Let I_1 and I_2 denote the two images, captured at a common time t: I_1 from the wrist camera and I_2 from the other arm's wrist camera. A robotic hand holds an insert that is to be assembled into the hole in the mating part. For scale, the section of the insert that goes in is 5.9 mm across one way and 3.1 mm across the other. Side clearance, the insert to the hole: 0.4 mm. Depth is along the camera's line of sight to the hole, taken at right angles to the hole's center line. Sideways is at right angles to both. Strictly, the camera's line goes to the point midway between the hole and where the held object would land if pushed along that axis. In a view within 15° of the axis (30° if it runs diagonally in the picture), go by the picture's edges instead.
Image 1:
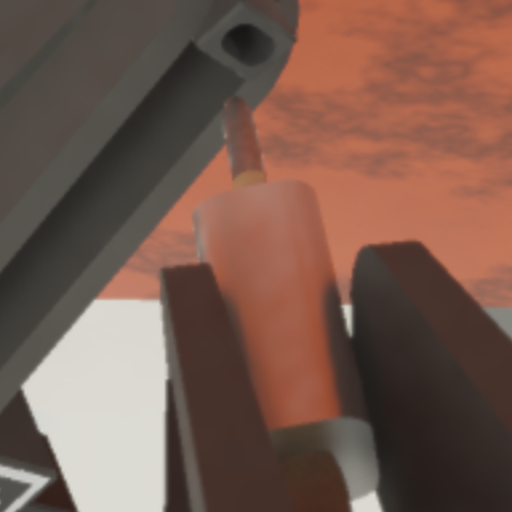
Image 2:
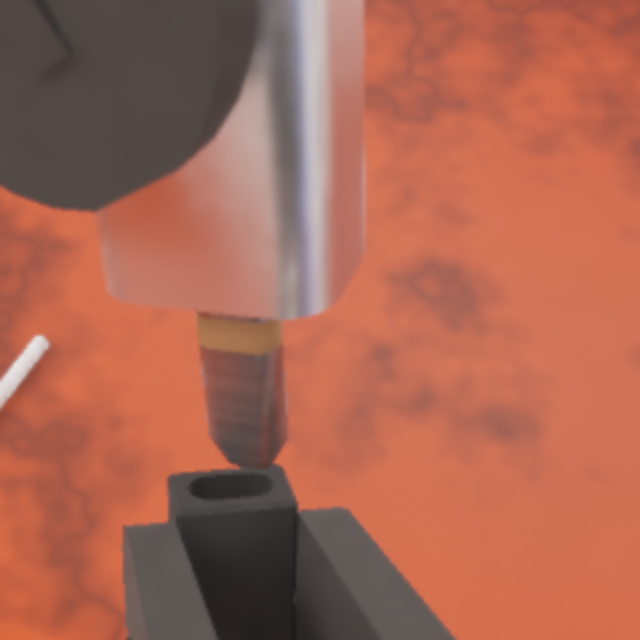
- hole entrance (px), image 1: [248, 45]
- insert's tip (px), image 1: [235, 108]
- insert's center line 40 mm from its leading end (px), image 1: [308, 474]
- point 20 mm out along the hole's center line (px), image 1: [325, 190]
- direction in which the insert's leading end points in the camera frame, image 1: [-0.09, -0.81, 0.58]
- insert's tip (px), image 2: [250, 459]
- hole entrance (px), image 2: [230, 486]
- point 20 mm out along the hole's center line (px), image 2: [230, 235]
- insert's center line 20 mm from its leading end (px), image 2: [228, 210]
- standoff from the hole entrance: 4.6 mm
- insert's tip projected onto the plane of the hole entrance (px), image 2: [250, 513]
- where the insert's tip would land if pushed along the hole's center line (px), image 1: [220, 77]
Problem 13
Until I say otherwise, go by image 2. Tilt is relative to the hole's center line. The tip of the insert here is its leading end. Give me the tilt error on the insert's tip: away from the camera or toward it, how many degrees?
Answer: Away from the camera, 11°
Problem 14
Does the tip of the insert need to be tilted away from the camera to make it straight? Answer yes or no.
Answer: no
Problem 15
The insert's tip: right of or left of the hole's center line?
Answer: right
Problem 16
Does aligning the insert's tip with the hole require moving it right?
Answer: no
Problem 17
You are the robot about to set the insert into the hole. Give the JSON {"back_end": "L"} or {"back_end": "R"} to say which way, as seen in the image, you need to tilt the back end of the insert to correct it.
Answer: {"back_end": "R"}
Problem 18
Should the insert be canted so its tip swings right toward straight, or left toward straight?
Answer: Left
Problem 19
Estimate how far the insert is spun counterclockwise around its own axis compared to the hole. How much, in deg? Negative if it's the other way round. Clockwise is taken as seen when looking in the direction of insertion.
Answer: -30
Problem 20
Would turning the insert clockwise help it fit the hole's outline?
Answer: No.
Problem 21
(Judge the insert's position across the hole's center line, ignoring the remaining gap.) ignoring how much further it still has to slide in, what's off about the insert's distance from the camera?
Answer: it's too close
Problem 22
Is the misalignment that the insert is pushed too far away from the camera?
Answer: No
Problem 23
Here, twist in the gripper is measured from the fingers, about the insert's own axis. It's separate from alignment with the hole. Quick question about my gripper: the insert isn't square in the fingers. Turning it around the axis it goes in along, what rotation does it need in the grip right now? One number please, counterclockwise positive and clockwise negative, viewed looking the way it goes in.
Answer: -10°
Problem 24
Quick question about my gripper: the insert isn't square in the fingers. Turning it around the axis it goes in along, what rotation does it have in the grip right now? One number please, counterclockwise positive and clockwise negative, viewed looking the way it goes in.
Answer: 10°
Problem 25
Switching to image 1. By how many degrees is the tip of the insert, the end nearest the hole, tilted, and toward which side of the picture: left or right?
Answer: 11° to the right
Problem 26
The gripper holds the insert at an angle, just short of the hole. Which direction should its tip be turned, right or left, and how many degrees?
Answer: Left, 11 degrees
